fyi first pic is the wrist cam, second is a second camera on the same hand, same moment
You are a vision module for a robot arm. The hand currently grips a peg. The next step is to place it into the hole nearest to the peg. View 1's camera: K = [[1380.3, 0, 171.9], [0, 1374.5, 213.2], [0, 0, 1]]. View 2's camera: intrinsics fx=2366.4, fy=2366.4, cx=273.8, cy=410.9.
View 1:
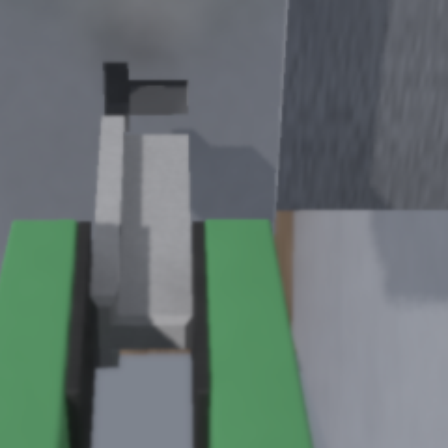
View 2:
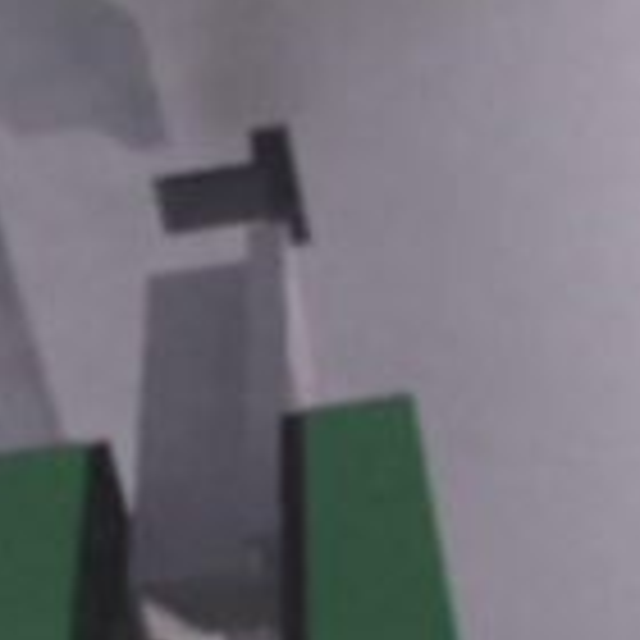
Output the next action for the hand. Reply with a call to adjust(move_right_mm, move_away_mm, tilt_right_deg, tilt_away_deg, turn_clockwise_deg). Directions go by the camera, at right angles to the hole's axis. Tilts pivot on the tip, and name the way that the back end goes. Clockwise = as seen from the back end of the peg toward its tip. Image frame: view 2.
adjust(0.0, -0.2, 0, 0, 0)
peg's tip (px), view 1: [145, 147]
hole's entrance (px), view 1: [146, 97]
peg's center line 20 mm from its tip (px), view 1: [143, 251]
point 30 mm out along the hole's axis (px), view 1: [144, 244]
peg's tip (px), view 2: [226, 286]
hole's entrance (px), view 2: [228, 196]
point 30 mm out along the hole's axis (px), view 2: [222, 448]
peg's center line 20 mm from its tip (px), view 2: [223, 464]
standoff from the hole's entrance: 11 mm
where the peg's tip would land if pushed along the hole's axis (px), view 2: [229, 198]
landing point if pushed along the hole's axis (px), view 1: [146, 96]
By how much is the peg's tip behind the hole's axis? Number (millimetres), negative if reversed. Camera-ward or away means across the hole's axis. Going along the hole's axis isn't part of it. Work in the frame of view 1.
0
